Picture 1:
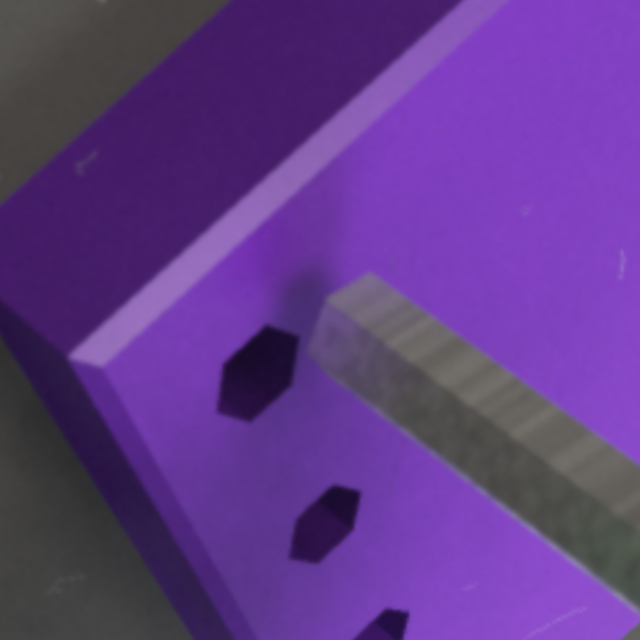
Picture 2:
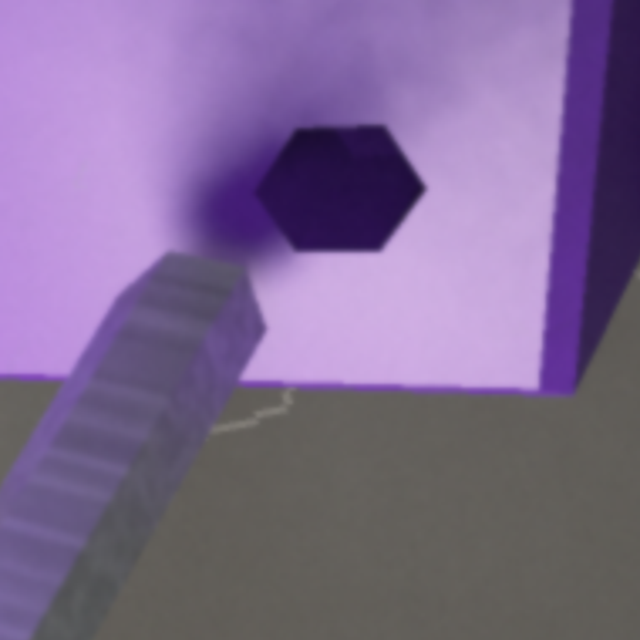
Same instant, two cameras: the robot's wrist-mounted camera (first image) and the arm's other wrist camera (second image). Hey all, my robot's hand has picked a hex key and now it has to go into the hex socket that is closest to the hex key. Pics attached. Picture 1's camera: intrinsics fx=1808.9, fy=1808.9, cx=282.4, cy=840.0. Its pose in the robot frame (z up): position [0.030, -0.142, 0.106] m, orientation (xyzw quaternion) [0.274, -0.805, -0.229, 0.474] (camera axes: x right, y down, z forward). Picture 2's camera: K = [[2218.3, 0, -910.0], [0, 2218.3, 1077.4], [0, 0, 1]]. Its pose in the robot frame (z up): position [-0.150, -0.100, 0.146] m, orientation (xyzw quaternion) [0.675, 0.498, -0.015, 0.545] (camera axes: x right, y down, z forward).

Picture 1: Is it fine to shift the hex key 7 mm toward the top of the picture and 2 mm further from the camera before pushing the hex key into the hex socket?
No. That move goes the wrong way. Roll the hex key 15° anticlockwise, as seen from its back end. Move the hex key 7 mm toward the bottom of the picture and 2 mm further from the camera. Then push it straight in.
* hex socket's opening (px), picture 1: [258, 374]
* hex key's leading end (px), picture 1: [345, 322]
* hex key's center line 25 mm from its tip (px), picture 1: [586, 500]
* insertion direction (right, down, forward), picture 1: [-0.64, -0.63, 0.45]
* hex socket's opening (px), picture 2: [338, 190]
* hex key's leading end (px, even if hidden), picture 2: [194, 306]
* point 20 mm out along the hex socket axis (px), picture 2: [210, 404]
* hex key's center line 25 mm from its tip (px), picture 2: [26, 592]
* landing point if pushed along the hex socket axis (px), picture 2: [225, 257]
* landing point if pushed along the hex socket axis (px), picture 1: [302, 288]
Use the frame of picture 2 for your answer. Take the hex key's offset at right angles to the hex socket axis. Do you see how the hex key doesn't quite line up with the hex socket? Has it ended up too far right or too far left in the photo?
It's ended up too far left.
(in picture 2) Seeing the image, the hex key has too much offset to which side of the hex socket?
The left
